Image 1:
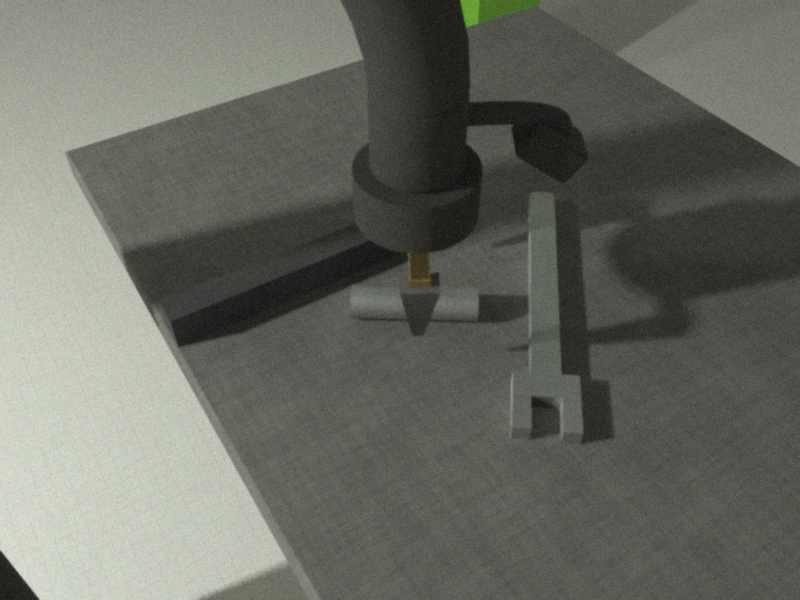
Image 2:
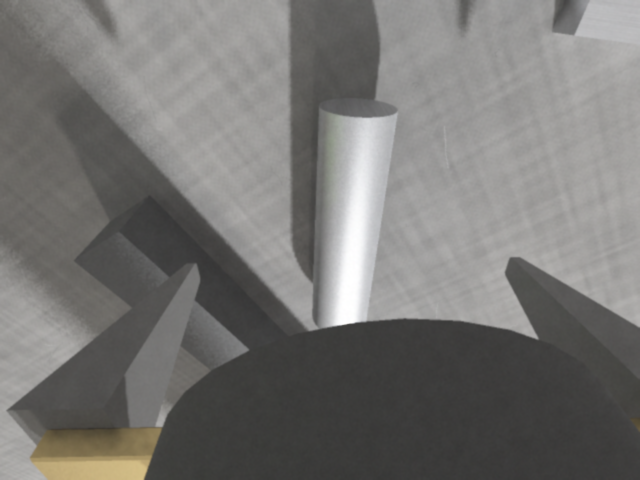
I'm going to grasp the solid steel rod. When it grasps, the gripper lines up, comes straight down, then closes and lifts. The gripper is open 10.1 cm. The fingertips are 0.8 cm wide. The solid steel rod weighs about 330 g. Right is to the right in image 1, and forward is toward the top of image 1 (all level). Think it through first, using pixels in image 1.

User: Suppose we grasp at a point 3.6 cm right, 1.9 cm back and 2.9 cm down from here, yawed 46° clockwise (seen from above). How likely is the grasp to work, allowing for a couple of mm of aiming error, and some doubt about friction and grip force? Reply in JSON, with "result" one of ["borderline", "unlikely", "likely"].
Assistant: Open fingertips: (415, 366) and (511, 291)
Their height above the table: 0.7 cm
Way in: clear.
The fingers overlap it by 1.7 cm from their tips.
They meet a corner or a slope.
That's too steep for friction to hold.
Answer: {"result": "unlikely"}
